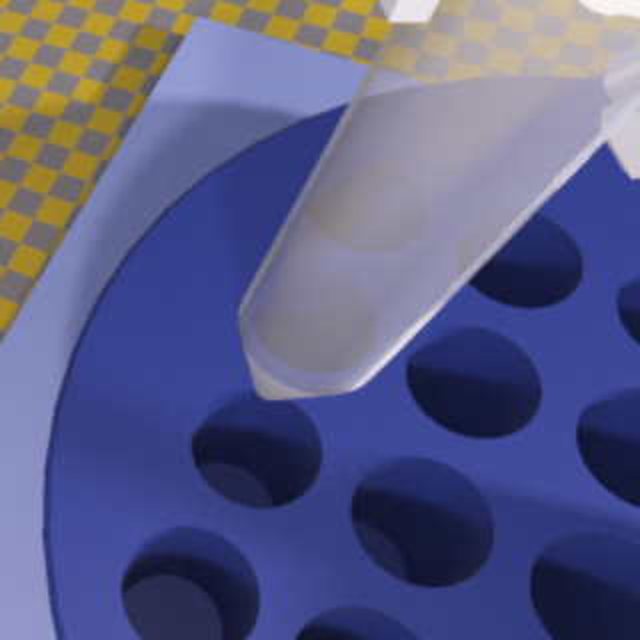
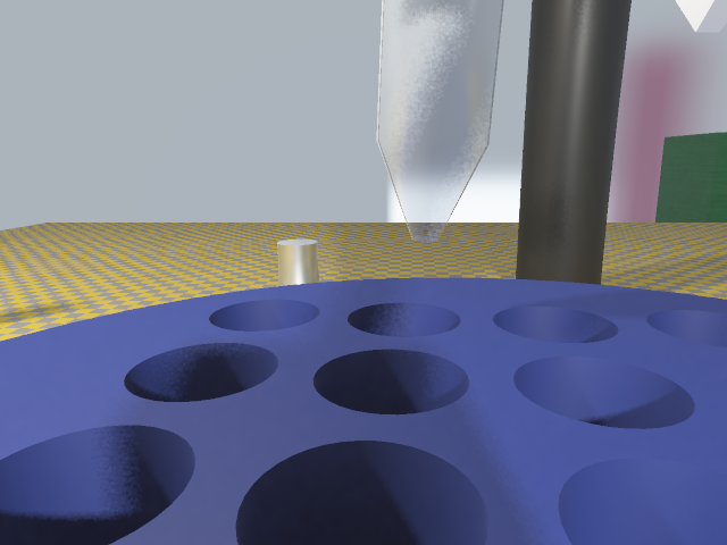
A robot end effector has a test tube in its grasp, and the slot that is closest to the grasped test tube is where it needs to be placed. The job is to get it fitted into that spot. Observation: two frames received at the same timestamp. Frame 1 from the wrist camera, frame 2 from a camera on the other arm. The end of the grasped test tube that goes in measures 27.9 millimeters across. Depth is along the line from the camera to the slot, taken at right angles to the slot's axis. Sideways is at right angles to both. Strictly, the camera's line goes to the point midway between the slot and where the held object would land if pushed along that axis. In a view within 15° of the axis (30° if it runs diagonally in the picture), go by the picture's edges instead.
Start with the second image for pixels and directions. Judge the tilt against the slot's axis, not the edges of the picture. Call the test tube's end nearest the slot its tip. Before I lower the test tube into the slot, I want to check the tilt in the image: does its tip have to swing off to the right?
Yes
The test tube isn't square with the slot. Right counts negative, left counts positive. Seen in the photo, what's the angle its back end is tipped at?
-3°
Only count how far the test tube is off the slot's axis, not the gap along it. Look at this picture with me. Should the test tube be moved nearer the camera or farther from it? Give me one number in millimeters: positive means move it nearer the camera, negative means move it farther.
+3.0 mm
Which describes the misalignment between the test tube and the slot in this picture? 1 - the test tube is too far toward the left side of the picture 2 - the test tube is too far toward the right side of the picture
2
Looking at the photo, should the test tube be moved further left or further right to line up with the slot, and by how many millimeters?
Further left, 5.5 mm
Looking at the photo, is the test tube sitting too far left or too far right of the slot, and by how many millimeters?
Too far right, 5.5 mm
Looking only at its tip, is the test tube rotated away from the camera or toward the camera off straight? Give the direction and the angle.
Away from the camera, 5°
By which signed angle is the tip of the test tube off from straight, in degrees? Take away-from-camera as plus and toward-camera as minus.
+5°
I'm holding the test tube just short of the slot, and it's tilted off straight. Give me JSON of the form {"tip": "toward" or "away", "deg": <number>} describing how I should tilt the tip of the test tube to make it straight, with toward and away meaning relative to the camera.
{"tip": "toward", "deg": 5}
